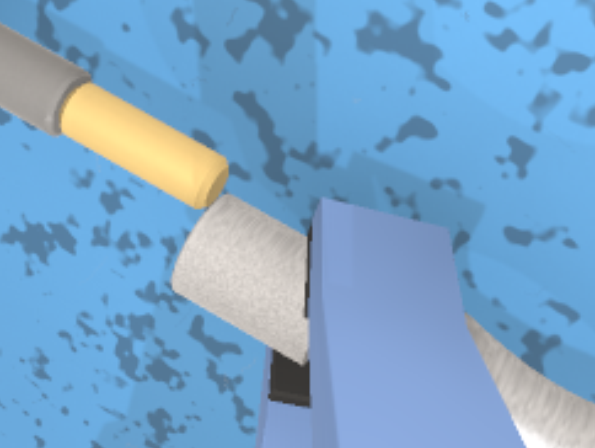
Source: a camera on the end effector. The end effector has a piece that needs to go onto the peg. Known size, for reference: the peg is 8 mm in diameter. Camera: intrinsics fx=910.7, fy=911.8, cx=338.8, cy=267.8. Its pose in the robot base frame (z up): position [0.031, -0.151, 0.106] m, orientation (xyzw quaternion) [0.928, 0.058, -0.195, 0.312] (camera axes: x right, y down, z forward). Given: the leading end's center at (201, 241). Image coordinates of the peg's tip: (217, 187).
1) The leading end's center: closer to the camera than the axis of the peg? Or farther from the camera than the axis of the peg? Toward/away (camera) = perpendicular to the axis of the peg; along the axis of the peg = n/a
farther

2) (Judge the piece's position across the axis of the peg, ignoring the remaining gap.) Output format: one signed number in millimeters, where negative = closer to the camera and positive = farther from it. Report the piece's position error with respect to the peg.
6

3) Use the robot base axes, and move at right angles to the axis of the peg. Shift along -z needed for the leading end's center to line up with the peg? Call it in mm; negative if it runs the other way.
1

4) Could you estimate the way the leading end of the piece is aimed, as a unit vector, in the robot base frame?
[-0.94, 0.34, 0.00]

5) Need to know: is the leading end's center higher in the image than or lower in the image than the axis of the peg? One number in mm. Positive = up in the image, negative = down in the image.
-8

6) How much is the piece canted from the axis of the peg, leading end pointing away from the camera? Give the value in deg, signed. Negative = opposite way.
0

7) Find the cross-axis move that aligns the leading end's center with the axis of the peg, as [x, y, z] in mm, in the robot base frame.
[3.4, 9.3, -0.6]

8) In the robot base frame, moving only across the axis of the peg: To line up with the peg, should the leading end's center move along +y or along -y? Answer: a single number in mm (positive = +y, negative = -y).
9
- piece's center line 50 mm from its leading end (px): (516, 421)
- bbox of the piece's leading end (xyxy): [170, 192, 230, 290]
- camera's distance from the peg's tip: 12.3 cm
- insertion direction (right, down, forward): [-0.87, -0.49, 0.10]
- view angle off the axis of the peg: 75 degrees

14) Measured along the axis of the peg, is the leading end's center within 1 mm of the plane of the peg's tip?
yes
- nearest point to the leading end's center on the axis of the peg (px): (218, 187)
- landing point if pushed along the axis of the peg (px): (200, 241)
